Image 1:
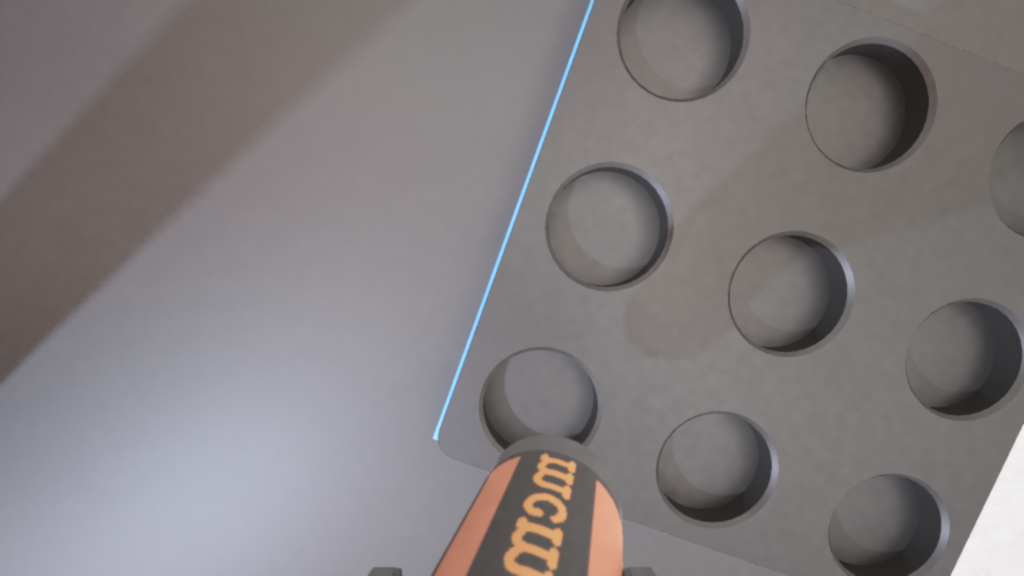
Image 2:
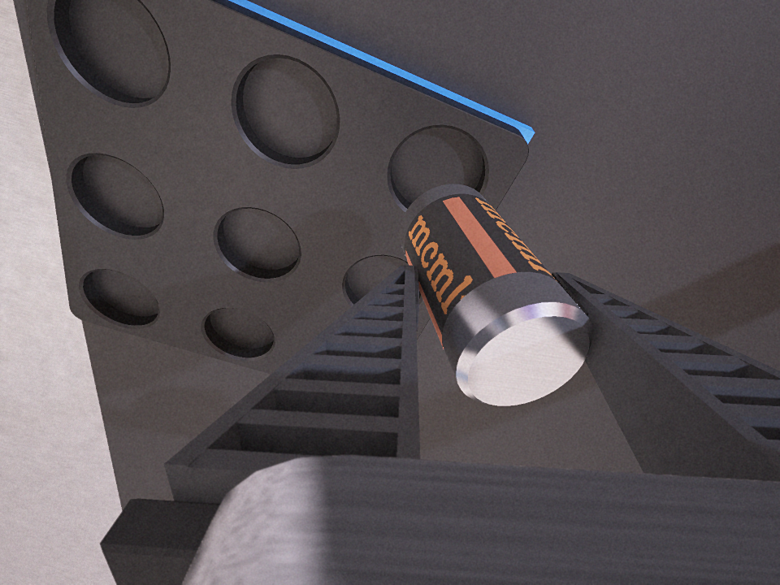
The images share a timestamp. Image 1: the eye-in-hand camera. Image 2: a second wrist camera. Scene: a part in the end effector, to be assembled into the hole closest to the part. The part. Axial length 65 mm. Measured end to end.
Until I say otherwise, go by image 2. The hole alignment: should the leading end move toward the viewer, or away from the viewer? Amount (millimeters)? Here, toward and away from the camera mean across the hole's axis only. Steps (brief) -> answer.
Image 2: leading end at [443, 226], hole at [437, 177]
Image 1: leading end at [553, 494], hole at [540, 407]
Let g be the gap along the axis, d the offset away from image 2's camera, and s the offset to the right in image 2
s ≈ 0.7 mm
In image 2 it looks 16.5 mm out along the axis: 0.39 g + 0.92 d = 16.5
In image 1 it looks 20.6 mm out along the axis: 0.36 g - 0.93 d - 0.01 s = 20.6
Solving: g = 49.4 mm, d = -3.0 mm
So: 3.0 mm away

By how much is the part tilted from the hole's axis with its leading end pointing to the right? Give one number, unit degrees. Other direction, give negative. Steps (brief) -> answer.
Leading end at [443, 226]
50 mm back along its center line: [501, 320]
If it were straight, that would be at [453, 324]
The difference has a component of 49.4 px to the right
At about 4.08 px/mm, that's 49.4 / 4.08 = 12.1 mm
Its back end leans asin(12.1 / 50) = 14° that way, so its leading end points to the left
So: -14
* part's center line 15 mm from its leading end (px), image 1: [543, 535]
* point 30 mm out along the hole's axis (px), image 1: [547, 446]
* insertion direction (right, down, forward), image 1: [0.00, -0.08, 1.00]
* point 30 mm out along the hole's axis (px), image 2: [440, 208]
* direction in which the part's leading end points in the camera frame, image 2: [-0.19, -0.60, 0.78]
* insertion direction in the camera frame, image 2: [0.06, -0.62, 0.79]
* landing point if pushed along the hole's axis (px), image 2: [438, 170]
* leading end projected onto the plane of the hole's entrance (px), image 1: [540, 416]
